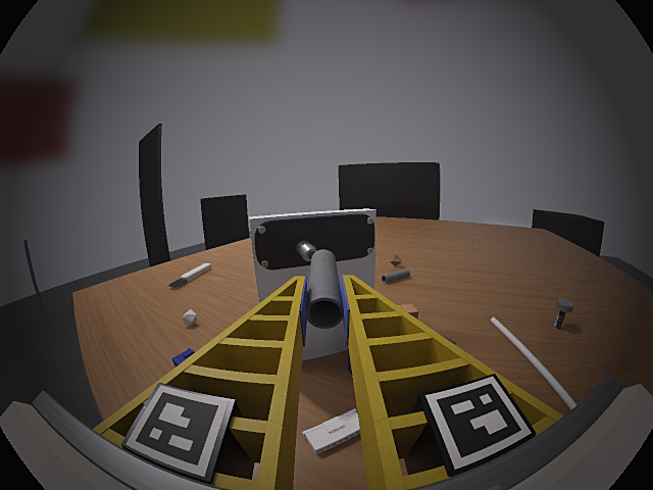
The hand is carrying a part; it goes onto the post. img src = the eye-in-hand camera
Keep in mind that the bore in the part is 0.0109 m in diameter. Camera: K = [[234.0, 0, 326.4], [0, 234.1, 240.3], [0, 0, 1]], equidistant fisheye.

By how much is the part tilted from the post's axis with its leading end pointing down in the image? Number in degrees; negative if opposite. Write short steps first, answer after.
Leading end at (323, 260)
30 mm back along its center line: (324, 287)
If it were straight, that would be at (346, 280)
The difference has a component of 5.0 px down in the image
At about 2.2 px/mm, that's 5.0 / 2.2 = 2.3 mm
Its back end leans asin(2.3 / 30) = 4° that way, so its leading end points up in the image
=> -4
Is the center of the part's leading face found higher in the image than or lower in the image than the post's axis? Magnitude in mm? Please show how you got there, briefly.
Leading end at (323, 260), post at (311, 255)
Gap along the axis ≈ 21.3 mm
Pushed straight on, it lands at (312, 251)
Its miss has a component of 3.7 px up in the image
Scale that way ≈ 1.56 px/mm
Offset = 3.7 / 1.56 = 2.4 mm
=> 2.4 mm higher
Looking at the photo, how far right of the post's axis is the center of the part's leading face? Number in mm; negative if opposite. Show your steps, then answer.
Leading end at (323, 260), post at (311, 255)
Gap along the axis ≈ 21.3 mm
Pushed straight on, it lands at (312, 251)
Its miss has a component of 0.7 px right
Scale that way ≈ 1.55 px/mm
Offset = 0.7 / 1.55 = 0.5 mm
=> 0.5
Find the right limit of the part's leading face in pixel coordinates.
(335, 261)
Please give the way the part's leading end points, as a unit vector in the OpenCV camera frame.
[-0.02, -0.28, 0.96]
